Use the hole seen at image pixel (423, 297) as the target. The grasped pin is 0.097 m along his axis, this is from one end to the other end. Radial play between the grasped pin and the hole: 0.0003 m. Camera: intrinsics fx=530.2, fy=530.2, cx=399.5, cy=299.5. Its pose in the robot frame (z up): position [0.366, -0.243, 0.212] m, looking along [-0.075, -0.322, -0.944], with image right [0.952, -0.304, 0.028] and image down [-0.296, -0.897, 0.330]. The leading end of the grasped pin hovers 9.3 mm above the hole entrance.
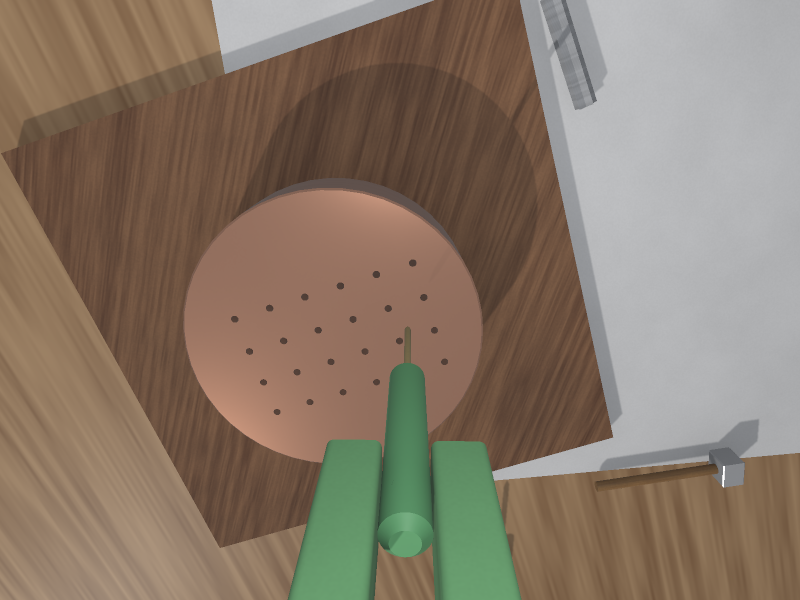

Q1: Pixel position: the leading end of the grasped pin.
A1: (407, 326)
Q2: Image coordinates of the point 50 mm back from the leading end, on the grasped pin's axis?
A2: (406, 401)
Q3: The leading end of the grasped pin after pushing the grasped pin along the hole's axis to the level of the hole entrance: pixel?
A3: (406, 316)
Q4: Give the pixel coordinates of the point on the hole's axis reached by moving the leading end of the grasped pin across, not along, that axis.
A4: (425, 306)
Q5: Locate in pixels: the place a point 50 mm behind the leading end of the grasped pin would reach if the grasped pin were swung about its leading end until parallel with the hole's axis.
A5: (416, 401)
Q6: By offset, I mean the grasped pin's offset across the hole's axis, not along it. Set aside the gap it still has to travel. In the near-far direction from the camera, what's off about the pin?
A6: It's too far from the camera.
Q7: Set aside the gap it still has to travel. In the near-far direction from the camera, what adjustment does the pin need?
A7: Move it nearer the camera.
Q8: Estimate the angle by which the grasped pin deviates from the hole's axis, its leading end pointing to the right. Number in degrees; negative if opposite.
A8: 3
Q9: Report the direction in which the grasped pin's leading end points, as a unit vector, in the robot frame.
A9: [0.04, -0.02, -1.00]
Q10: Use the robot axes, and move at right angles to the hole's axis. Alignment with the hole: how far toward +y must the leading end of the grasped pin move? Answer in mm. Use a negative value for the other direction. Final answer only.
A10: 5.0
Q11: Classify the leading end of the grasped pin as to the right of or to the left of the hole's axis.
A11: left
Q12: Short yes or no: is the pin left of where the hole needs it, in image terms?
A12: Yes
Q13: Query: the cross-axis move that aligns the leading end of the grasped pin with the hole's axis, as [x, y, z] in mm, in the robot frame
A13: [7.9, 5.0, 0.0]
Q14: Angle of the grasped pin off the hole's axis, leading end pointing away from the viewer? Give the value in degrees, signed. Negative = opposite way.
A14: 1
